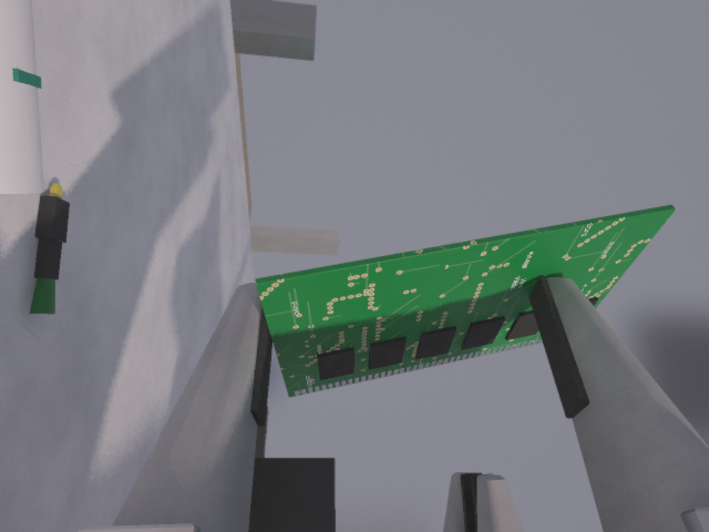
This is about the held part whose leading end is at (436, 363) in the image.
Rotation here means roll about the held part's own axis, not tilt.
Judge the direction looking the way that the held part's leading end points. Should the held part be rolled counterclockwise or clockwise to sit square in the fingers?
Clockwise
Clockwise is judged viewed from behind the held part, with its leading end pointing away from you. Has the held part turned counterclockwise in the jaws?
Yes
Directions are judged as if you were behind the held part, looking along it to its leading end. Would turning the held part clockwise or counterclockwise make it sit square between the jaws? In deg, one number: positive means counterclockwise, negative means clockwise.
-11
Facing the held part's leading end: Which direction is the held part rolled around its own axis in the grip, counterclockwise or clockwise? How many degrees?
Clockwise, 11°
